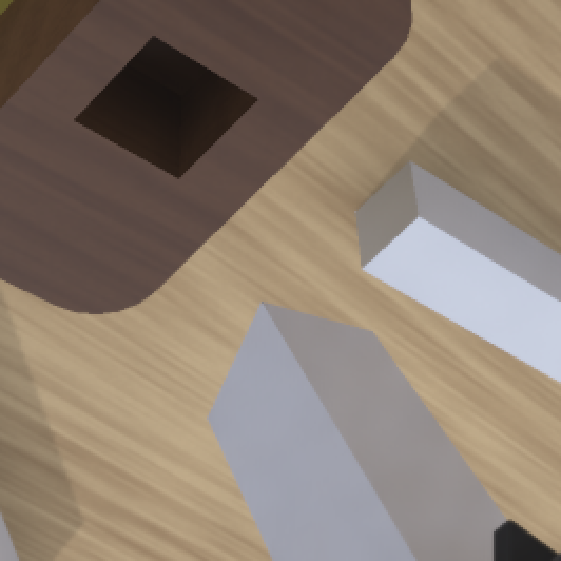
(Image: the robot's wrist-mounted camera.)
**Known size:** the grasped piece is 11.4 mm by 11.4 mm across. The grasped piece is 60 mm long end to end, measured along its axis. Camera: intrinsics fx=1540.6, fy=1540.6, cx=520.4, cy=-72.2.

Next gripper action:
Tilt the grasped piece's back end 14° left and 17° to the far side, pivoting on its tip. Twist it 11° clockwise, as seen from its back end. Move the grasped piece 11.5 mm left and 8.2 mm to the near side. Then push it straight in.
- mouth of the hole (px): (166, 109)
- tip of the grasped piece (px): (291, 374)
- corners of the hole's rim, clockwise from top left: (153, 35), (258, 99), (178, 179), (73, 120)
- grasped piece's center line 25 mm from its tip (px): (386, 537)
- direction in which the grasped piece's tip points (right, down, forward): [-0.42, -0.24, 0.88]
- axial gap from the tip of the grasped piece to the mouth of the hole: 28.2 mm
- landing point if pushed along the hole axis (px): (281, 169)
